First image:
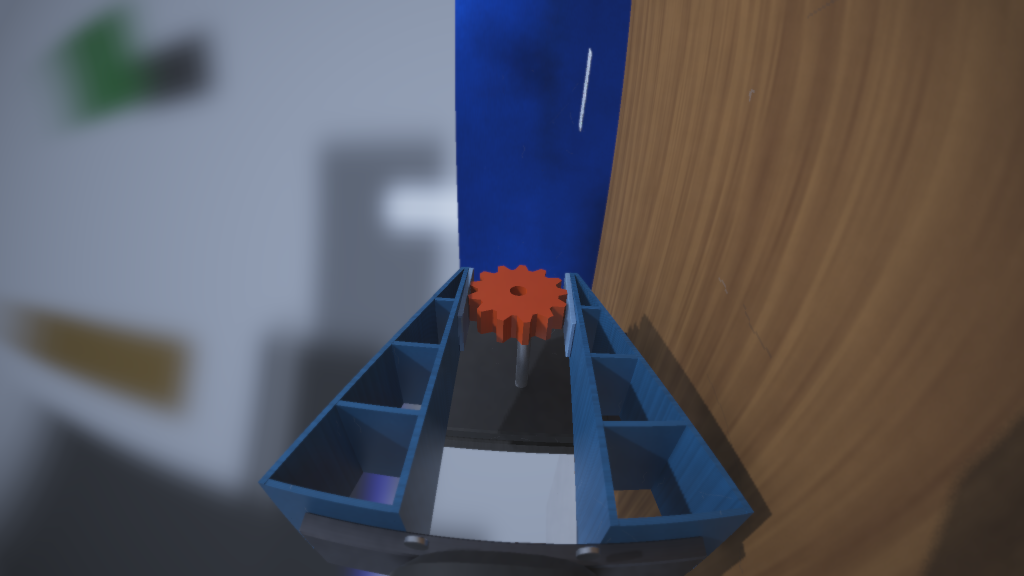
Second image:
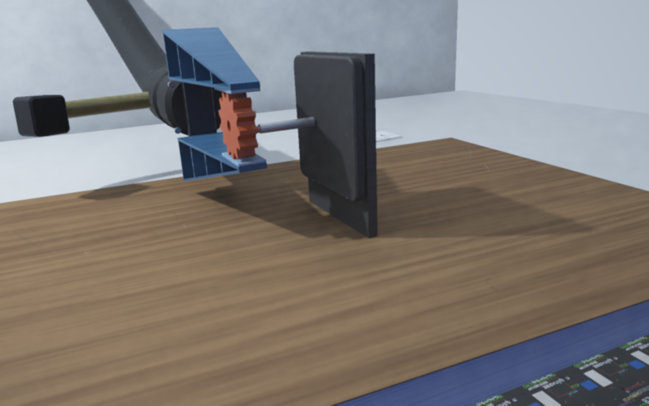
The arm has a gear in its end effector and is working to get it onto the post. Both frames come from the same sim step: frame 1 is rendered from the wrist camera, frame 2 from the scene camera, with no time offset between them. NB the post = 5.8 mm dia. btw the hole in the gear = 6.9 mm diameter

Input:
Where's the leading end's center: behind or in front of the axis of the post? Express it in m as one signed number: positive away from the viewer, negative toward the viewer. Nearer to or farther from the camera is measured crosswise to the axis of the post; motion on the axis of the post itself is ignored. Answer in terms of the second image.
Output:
-0.0001

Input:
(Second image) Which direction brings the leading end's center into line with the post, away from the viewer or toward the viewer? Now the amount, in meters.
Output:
0.0001 m away
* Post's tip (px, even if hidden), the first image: (525, 323)
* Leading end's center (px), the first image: (517, 312)
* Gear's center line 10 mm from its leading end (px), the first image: (518, 292)
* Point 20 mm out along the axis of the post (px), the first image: (528, 284)
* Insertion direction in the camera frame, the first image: [-0.03, 0.83, 0.56]
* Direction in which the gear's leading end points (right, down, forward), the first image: [-0.03, 0.83, 0.56]
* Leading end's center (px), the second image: (246, 123)
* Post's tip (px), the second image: (257, 129)
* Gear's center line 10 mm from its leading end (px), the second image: (230, 125)
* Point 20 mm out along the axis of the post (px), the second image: (224, 133)
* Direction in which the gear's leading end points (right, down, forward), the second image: [0.90, -0.18, 0.41]
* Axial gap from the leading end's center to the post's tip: 0.0061 m
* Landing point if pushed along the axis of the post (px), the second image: (256, 122)
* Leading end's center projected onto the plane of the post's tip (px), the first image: (516, 324)

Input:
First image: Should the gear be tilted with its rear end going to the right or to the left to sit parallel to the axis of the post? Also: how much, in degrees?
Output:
0 deg

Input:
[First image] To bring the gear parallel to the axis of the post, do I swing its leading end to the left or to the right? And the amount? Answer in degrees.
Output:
0 deg
